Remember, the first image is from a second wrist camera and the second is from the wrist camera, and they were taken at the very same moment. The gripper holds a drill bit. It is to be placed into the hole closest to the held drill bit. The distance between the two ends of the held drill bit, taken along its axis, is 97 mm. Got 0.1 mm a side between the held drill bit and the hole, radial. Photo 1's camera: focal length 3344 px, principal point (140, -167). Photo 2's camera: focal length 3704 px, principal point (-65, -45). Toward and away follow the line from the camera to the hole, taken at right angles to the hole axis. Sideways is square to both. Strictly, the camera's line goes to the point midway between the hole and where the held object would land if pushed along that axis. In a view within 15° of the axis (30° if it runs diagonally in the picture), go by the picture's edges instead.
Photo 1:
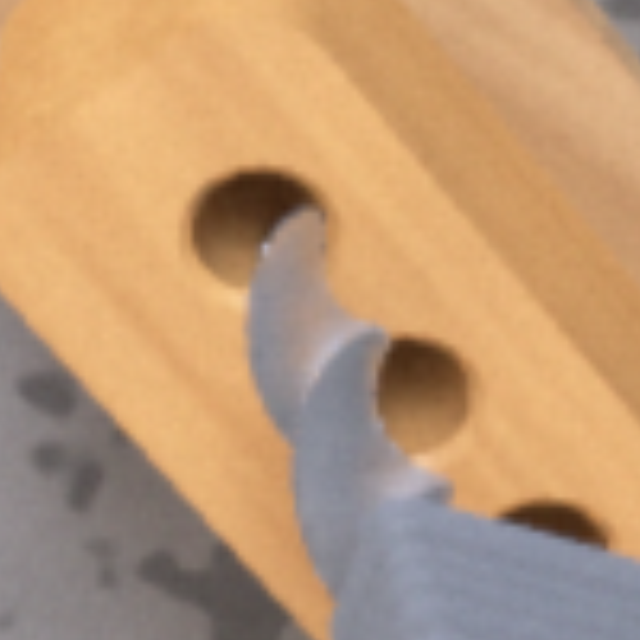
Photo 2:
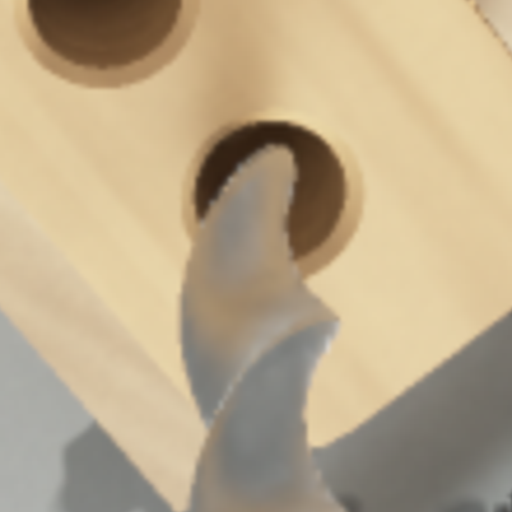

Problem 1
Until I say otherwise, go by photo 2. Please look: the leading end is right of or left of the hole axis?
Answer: Left
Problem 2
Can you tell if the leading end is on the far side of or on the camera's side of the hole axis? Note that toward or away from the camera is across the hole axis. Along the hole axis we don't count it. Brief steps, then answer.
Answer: Photo 2: leading end at (250, 208), hole at (272, 198)
Photo 1: leading end at (287, 266), hole at (260, 239)
Let g be the gap along the axis, d the offset away from photo 2's camera, and s the offset to the right in photo 2
s ≈ -1.4 mm
In photo 2 it looks 0.0 mm out along the axis: 0.36 g + 0.93 d + 0.01 s = 0.0
In photo 1 it looks 1.8 mm out along the axis: 0.46 g - 0.82 d + 0.34 s = 1.8
Solving: g = 2.9 mm, d = -1.1 mm
=> Camera's side
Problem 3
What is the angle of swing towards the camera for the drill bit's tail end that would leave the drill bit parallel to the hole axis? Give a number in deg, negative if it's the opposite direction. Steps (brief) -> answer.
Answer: Leading end at (250, 208)
30 mm back along its center line: (271, 472)
If it were straight, that would be at (338, 403)
The difference has a component of 38.6 px away from the camera
At about 18.19 px/mm, that's 38.6 / 18.19 = 2.1 mm
Its tail end leans asin(2.1 / 30) = 4° that way, so its leading end points towards the camera
=> 4
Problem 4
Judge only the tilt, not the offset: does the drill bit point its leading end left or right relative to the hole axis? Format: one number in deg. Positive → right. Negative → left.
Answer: 9
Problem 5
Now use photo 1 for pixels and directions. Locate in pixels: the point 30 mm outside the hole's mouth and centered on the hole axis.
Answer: (266, 477)
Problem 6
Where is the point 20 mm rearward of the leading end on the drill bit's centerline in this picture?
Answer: (330, 383)
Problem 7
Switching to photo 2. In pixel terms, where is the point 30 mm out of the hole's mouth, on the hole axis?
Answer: (362, 389)
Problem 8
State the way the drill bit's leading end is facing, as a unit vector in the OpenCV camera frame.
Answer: [0.04, -0.38, 0.92]
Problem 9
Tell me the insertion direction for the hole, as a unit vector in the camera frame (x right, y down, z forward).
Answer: [-0.07, -0.26, 0.96]
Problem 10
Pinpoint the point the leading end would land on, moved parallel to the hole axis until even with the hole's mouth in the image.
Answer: (243, 191)
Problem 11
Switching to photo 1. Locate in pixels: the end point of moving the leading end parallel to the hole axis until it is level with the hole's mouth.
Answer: (286, 245)
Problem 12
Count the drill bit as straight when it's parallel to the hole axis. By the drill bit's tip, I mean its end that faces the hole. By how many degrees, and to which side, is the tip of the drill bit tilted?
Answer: 7° to the left
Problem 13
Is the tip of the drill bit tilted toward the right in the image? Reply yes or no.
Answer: no
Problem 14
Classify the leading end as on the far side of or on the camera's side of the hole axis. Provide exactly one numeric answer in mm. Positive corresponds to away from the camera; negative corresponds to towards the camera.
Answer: 0.5
